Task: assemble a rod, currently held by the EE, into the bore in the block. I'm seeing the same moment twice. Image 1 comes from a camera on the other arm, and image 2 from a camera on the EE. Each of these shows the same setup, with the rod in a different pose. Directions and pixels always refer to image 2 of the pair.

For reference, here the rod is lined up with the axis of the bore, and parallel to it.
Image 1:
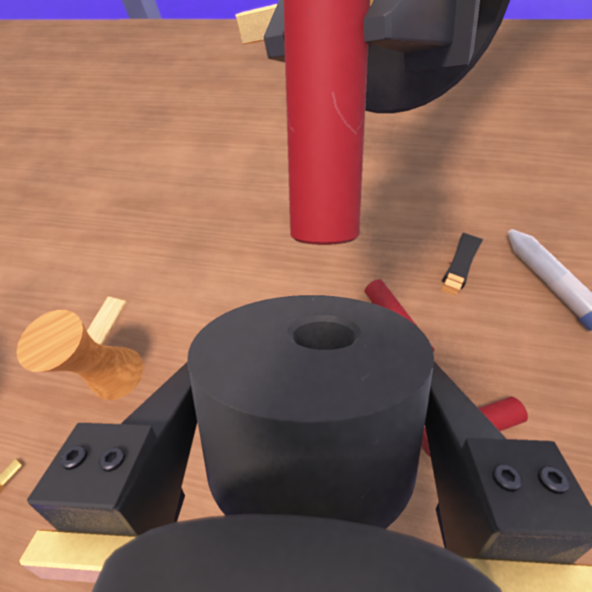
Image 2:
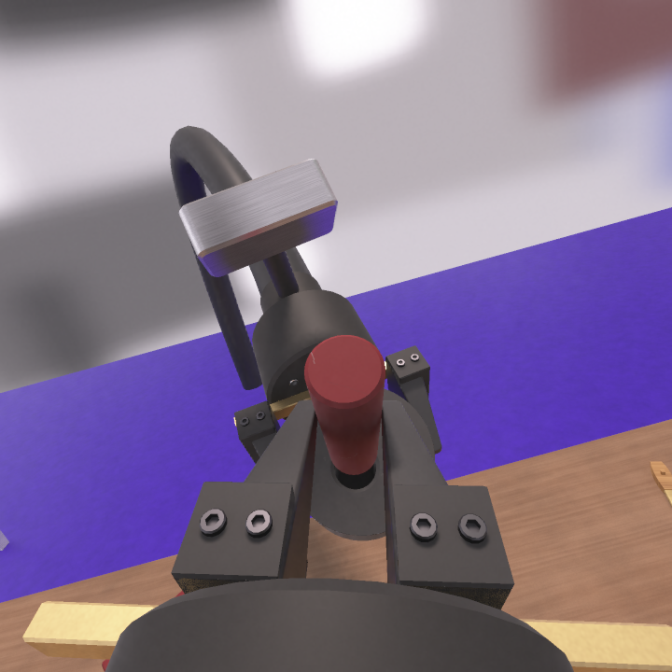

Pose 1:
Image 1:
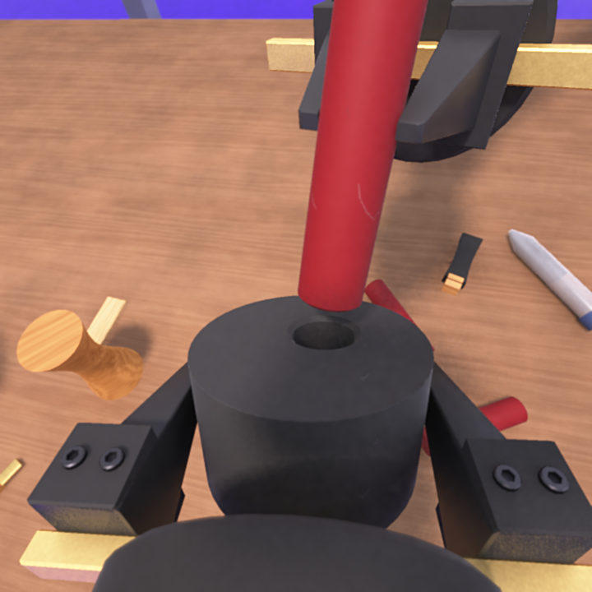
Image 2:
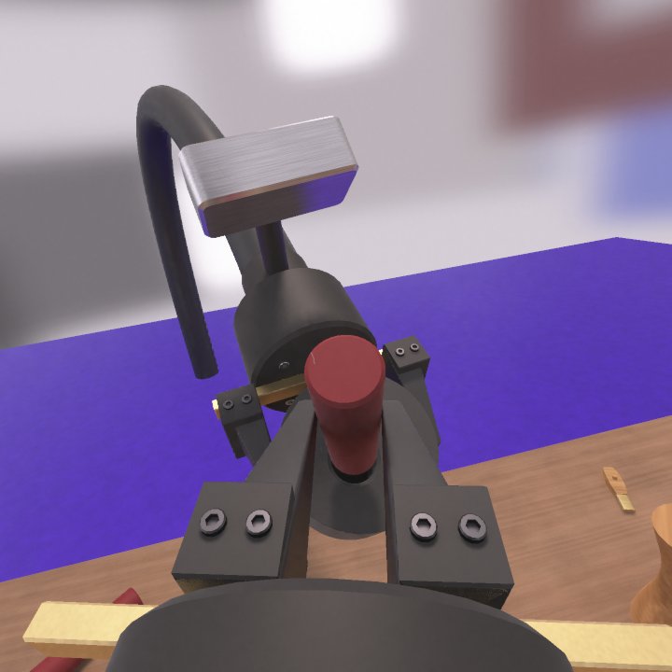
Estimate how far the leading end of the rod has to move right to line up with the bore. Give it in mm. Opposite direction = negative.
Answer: 1.7

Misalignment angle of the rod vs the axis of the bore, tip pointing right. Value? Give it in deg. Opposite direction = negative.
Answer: 9

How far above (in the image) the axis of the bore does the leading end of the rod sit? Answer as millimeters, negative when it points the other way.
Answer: 0.5

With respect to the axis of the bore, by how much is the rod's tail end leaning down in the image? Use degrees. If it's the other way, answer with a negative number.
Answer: 0

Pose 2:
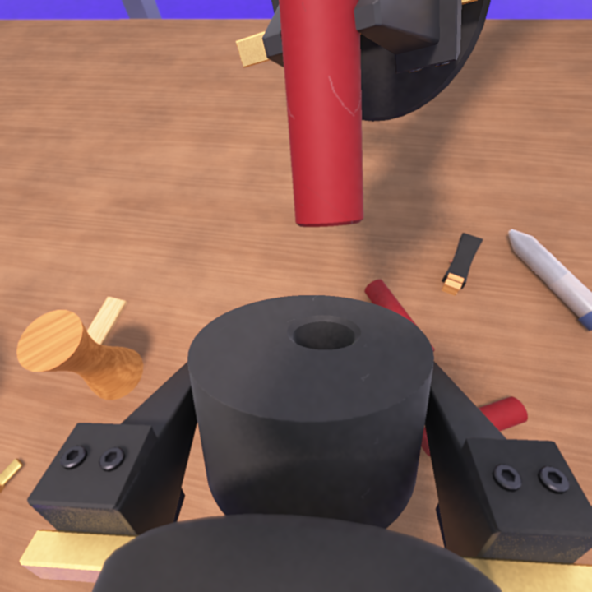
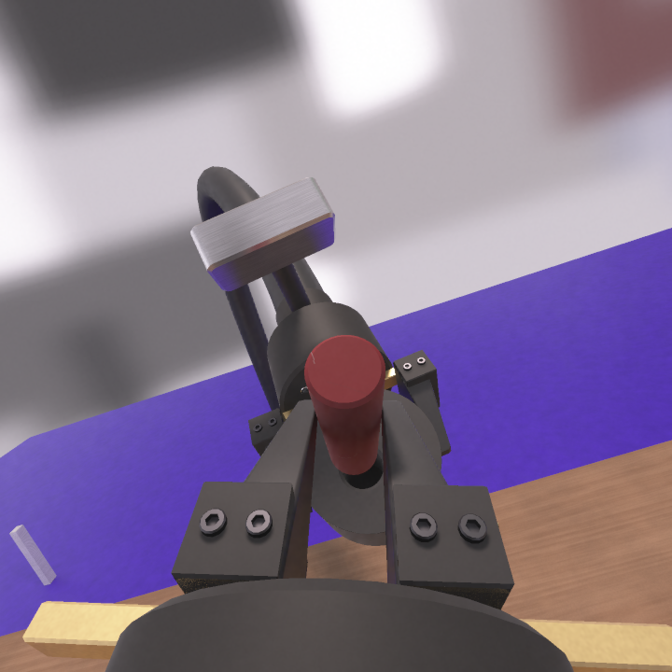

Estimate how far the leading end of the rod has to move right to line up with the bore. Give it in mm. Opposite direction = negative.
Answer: 1.1

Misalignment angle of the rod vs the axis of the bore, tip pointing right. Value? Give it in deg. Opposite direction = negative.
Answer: -4

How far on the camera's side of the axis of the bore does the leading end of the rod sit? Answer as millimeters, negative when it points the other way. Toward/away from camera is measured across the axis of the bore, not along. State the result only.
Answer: 2.6

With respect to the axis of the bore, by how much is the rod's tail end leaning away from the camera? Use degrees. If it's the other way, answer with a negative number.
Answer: -6

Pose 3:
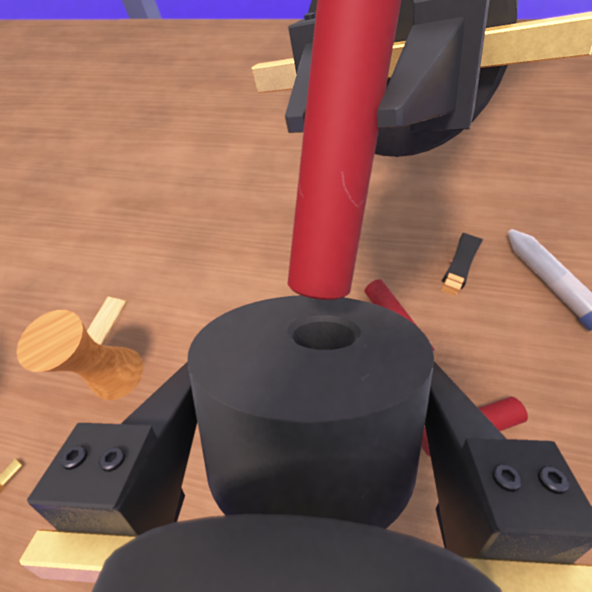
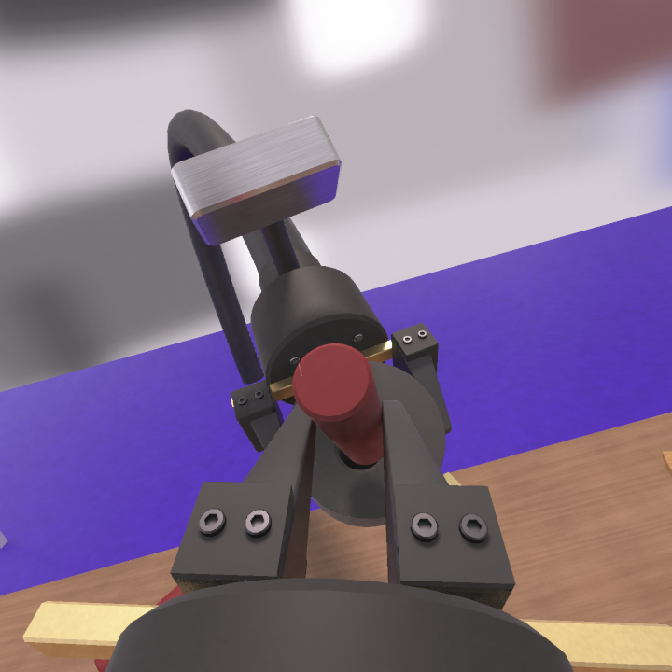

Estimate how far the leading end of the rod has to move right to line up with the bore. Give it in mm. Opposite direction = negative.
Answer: -2.2

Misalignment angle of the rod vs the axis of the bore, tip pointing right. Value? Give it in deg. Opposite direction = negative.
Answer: 6

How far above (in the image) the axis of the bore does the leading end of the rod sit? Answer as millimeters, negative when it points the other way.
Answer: -1.2

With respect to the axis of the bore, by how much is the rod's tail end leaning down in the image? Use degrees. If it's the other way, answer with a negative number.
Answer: 5

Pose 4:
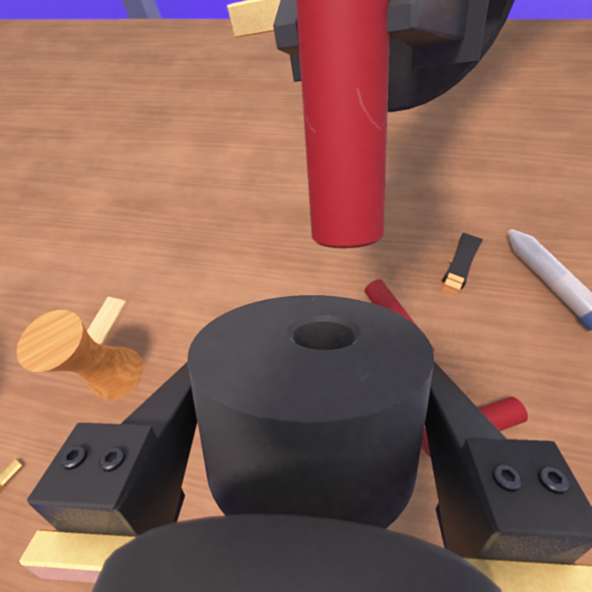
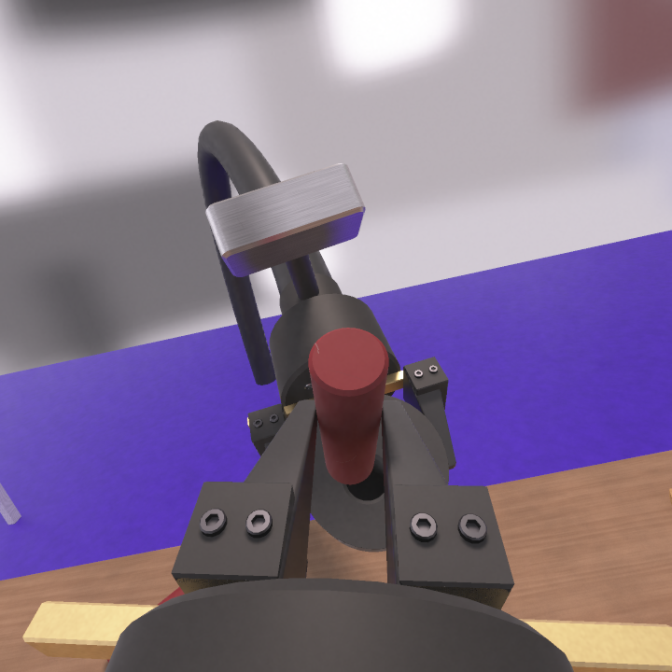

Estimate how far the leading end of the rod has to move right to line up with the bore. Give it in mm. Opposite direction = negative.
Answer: 6.3

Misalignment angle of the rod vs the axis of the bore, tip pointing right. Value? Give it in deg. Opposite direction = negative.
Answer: -2

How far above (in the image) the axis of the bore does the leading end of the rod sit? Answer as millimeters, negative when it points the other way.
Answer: 0.9

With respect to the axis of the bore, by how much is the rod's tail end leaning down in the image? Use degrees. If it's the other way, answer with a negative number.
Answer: -5
